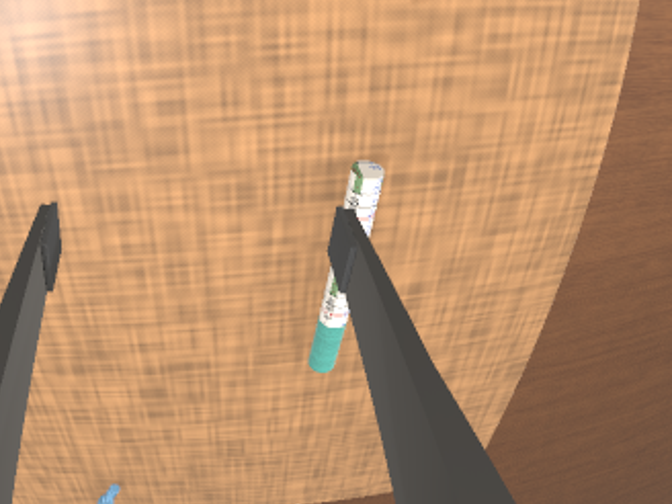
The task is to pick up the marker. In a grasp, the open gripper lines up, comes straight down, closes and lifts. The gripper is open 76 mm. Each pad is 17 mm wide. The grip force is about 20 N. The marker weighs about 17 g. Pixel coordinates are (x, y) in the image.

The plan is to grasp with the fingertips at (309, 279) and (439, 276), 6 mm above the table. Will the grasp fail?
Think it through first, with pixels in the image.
Way in: clear.
The fingers overlap it by 10 mm from their tips.
Width at the pads: 15 mm
Once gripped, the pads press on it head-on.
Weight: about 17 g
Center of mass: (342, 279), 2 mm horizontally from the middle of where it's gripped
The pads can hold that.
Answer: No
